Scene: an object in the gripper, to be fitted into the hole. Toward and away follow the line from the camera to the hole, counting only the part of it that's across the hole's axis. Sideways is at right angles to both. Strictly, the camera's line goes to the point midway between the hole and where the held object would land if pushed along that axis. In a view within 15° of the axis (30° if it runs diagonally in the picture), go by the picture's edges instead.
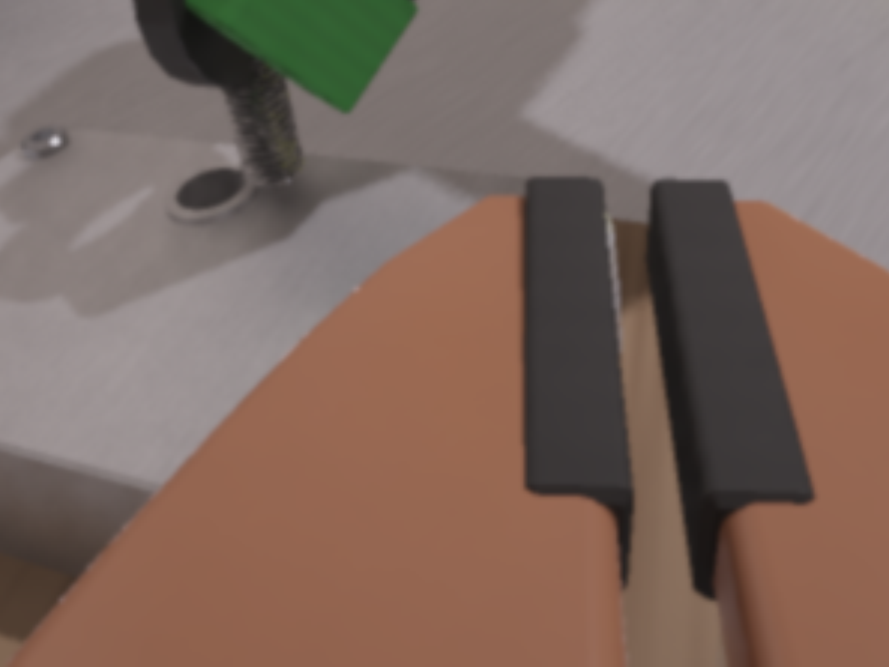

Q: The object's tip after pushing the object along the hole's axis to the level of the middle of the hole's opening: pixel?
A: (274, 171)

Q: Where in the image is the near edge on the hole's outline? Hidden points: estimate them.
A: (214, 207)

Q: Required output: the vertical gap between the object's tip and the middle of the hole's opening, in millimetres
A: 0.3 mm

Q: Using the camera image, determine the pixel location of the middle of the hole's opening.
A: (210, 188)

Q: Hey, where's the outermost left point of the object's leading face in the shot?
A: (244, 178)

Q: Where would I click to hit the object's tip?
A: (274, 169)

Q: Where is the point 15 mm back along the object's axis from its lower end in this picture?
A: (251, 69)

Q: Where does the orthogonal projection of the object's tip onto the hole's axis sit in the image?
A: (210, 186)

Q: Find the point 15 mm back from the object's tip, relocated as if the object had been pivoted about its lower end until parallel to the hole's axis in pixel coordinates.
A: (249, 68)

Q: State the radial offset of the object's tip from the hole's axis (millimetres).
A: 8.2 mm
